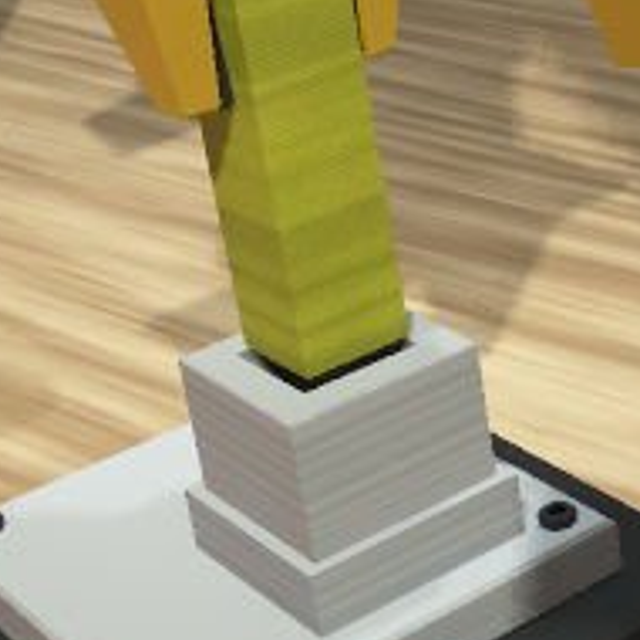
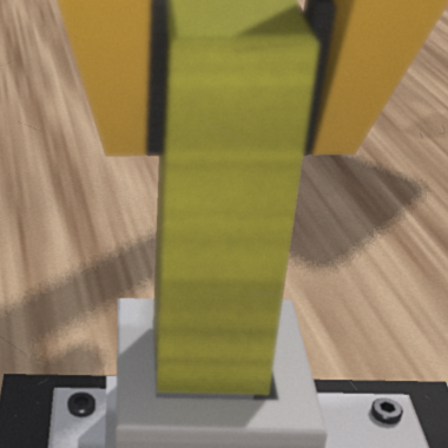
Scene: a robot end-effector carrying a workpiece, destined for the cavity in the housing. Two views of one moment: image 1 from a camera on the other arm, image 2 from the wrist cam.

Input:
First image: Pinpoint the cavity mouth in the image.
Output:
(326, 349)

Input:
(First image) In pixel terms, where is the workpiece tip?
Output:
(327, 344)

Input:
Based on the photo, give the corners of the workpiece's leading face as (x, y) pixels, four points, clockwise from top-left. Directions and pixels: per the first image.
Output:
(253, 349), (344, 310), (402, 339), (310, 380)

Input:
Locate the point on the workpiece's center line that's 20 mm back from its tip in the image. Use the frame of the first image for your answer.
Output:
(301, 201)

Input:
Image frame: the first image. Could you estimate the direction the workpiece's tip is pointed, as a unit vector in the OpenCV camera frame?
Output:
[0.10, 0.92, 0.38]

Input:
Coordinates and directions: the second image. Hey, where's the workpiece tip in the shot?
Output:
(207, 358)

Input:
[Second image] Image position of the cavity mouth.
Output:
(211, 357)

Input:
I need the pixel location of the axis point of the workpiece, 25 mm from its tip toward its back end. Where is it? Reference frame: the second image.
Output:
(219, 216)

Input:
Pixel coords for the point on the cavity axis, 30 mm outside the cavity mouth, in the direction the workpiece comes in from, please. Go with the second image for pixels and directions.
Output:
(225, 182)

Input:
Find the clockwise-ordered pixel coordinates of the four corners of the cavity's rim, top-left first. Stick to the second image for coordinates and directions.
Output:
(152, 319), (262, 320), (279, 400), (155, 398)

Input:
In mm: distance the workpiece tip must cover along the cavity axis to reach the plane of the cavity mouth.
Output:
0.3 mm

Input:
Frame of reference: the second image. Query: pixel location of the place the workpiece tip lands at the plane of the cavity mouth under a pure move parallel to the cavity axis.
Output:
(207, 359)

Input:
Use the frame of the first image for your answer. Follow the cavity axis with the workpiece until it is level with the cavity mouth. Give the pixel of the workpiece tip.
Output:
(328, 346)

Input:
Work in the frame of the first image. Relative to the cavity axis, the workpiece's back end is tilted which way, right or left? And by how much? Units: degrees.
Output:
1° left

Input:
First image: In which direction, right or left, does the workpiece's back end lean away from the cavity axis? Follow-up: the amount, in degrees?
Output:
1° left

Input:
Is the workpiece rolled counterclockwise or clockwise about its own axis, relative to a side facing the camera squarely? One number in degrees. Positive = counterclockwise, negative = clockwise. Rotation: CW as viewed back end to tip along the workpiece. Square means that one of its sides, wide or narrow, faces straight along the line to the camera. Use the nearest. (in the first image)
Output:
28

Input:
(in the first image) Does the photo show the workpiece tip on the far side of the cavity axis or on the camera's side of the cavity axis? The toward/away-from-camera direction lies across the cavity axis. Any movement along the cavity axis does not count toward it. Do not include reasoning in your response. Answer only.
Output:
Far side

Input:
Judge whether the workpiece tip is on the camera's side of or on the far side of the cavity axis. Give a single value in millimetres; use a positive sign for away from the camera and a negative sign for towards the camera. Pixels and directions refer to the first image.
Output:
0.8
